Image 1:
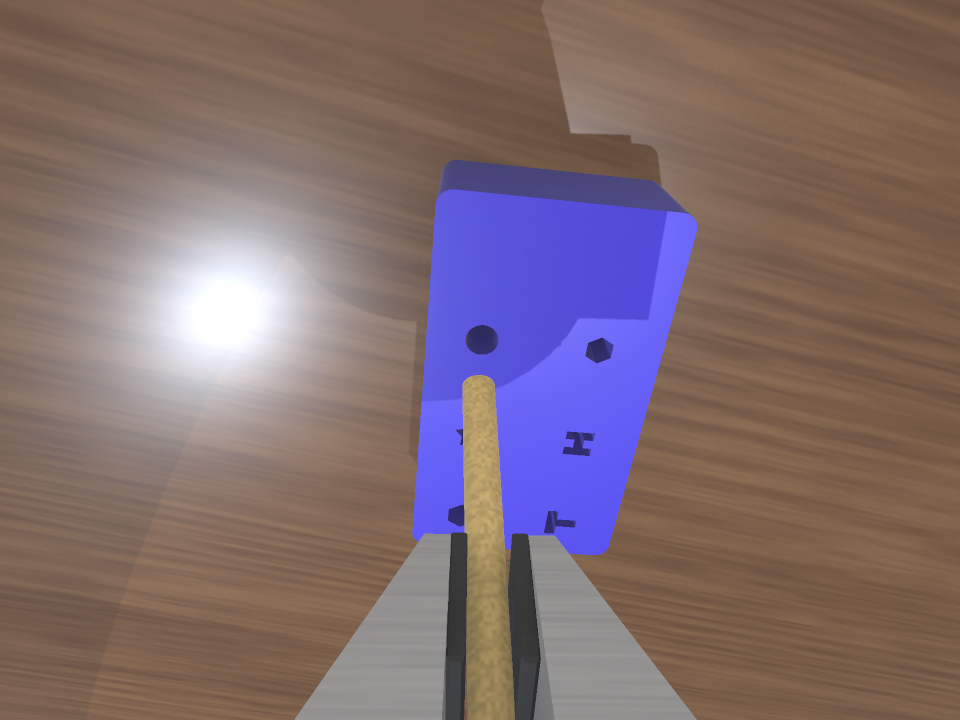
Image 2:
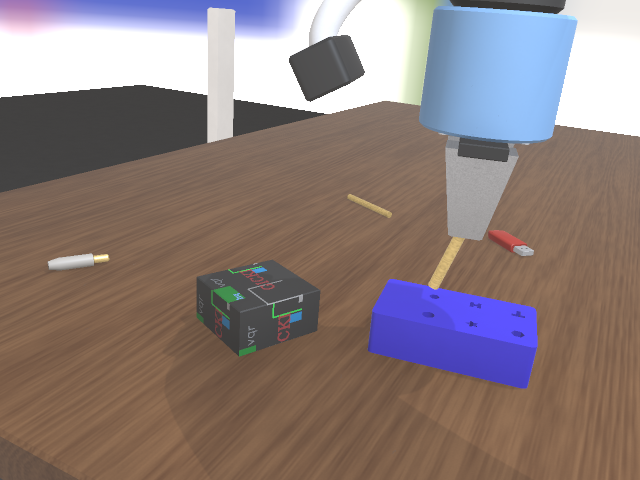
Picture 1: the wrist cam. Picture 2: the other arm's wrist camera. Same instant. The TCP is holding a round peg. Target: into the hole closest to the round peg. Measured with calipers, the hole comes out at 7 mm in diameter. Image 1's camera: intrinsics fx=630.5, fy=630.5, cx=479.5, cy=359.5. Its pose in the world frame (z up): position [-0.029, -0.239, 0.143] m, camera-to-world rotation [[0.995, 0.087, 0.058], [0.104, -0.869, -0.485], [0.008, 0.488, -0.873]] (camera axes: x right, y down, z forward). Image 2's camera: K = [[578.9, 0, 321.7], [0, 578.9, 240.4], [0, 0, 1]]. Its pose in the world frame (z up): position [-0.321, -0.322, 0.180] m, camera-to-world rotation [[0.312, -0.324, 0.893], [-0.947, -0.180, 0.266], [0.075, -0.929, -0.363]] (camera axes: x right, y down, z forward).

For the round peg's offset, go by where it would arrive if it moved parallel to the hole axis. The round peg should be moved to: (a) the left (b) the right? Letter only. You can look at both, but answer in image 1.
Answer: b

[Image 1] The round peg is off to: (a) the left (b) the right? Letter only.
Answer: a

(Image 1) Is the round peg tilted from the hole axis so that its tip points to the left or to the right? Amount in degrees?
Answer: 1 degree left

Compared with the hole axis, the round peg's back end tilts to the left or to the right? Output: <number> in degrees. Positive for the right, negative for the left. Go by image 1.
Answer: 1

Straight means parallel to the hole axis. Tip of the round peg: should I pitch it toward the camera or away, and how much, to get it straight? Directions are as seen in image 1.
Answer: Away, 17°
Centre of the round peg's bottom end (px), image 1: x=478, y=385
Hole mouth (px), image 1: x=482, y=340
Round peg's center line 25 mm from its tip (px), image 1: x=483, y=505
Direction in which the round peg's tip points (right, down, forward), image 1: [-0.03, -0.73, 0.69]
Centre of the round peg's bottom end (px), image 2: x=432, y=286
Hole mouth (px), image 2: x=428, y=314
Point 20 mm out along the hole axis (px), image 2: x=433, y=283
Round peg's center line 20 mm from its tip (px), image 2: x=449, y=256
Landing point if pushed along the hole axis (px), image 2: x=428, y=315
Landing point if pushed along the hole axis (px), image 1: x=478, y=340
